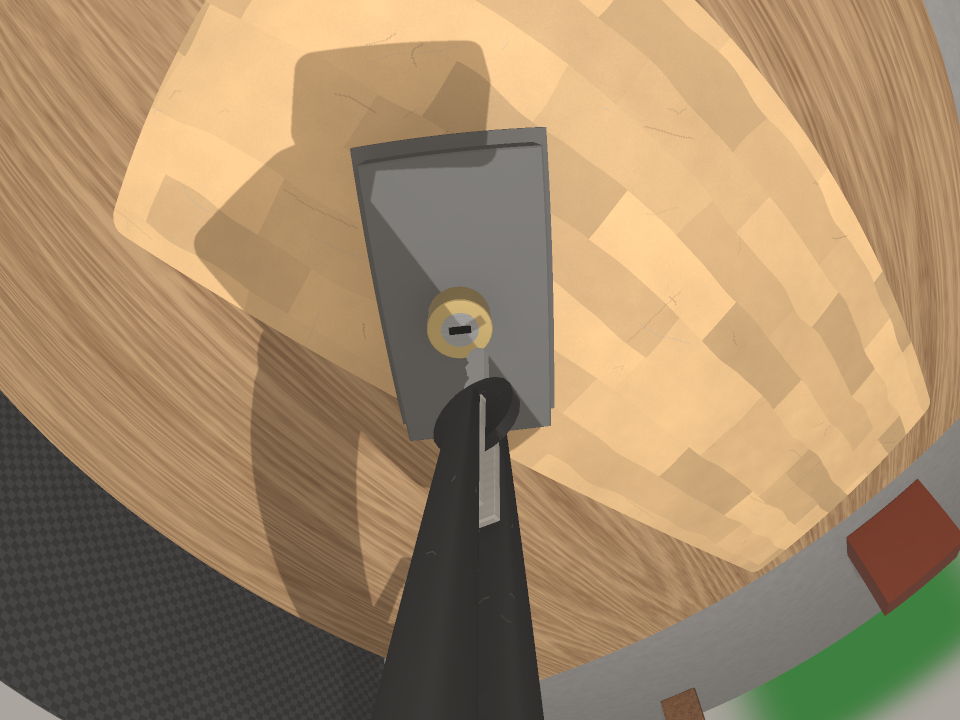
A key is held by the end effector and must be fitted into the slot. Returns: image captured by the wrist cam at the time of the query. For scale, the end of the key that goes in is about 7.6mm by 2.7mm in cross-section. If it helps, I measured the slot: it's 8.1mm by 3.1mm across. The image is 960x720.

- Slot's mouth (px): [459, 330]
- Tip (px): [475, 352]
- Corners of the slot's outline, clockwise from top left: [448, 327], [470, 325], [471, 332], [449, 335]
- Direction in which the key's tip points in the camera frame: [0.00, -0.56, 0.83]
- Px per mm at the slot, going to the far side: 2.5

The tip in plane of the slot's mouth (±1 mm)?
No
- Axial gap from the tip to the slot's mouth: 20.3 mm
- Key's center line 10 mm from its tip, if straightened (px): [477, 368]
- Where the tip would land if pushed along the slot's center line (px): [472, 324]

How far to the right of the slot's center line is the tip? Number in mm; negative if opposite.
4.8

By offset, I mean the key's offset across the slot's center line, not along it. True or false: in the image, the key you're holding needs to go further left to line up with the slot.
True

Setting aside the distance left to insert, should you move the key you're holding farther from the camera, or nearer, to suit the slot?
Farther

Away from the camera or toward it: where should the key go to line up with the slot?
Away from it

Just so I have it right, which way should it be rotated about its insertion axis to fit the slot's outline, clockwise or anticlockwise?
Clockwise

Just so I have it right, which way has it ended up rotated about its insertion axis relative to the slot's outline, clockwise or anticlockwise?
Anticlockwise

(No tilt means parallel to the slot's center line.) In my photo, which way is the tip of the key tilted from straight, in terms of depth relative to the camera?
Toward the camera

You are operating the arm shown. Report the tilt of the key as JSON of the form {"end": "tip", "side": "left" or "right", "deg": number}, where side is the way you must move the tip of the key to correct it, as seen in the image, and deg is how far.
{"end": "tip", "side": "left", "deg": 3}

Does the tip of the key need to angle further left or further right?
Further left
